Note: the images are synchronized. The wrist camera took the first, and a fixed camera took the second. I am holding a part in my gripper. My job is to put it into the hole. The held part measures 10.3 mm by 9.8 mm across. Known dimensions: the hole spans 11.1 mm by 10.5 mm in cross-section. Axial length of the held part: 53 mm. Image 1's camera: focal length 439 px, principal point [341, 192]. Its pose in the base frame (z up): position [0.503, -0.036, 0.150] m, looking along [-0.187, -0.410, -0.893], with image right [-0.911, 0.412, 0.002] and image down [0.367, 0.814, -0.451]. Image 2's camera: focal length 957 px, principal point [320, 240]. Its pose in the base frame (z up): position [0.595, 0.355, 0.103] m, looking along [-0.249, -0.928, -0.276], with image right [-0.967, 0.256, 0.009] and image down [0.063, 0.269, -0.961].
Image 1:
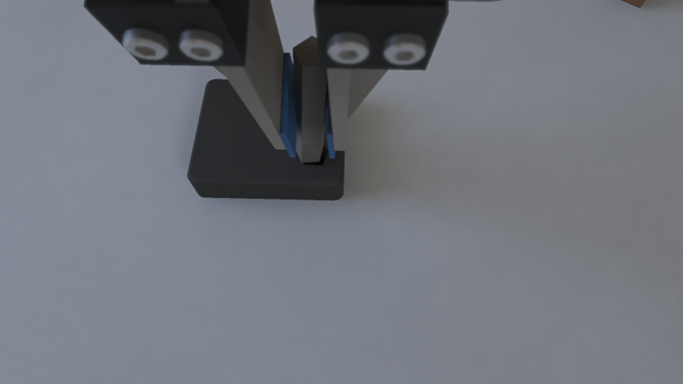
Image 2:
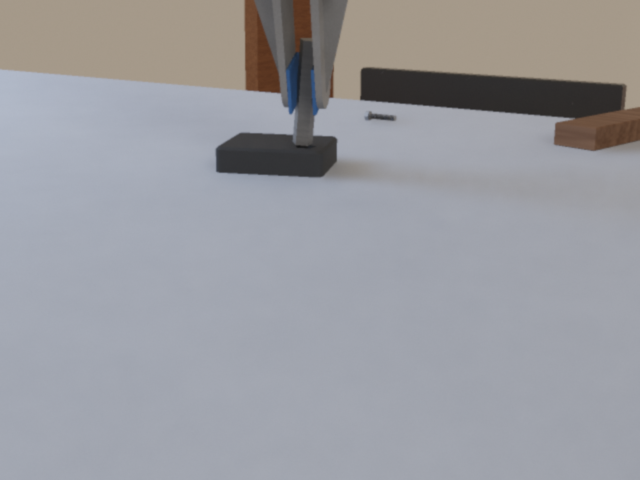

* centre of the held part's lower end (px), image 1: [309, 151]
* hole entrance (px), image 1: [313, 153]
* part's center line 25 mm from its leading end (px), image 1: [311, 113]
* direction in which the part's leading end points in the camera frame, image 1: [-0.09, 0.38, 0.92]
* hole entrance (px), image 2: [305, 146]
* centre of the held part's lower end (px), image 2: [302, 143]
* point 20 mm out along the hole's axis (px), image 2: [305, 107]
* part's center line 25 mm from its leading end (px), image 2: [306, 95]
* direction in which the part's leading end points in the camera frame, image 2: [-0.08, 0.93, 0.36]
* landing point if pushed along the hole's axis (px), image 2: [302, 146]
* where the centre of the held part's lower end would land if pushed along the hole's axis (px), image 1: [309, 153]
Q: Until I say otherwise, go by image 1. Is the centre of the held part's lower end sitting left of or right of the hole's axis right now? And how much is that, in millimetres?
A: left, 1.5 mm
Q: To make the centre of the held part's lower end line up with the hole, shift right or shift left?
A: right
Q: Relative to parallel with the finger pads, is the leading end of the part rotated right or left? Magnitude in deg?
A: left, 5 degrees
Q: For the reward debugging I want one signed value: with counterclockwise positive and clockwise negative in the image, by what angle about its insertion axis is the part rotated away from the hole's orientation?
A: 8°
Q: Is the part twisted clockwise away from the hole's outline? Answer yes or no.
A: No
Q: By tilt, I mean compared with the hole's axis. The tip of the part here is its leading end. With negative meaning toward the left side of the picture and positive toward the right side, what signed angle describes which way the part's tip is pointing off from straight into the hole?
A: -4°
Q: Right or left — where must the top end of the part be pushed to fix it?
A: It must be pushed to the left.
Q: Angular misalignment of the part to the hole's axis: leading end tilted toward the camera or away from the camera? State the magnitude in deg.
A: away, 5 degrees
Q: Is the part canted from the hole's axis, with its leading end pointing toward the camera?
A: no
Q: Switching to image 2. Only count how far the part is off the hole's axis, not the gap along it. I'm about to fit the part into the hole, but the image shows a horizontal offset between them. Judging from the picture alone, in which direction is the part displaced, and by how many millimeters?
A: Left, 1.5 mm.
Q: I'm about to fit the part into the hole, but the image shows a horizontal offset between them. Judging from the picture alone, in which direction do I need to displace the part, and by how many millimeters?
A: Right, 1.5 mm.
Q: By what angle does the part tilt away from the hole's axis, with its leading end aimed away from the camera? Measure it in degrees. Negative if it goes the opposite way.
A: 5
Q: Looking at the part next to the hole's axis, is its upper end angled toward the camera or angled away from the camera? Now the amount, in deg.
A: toward, 5 degrees
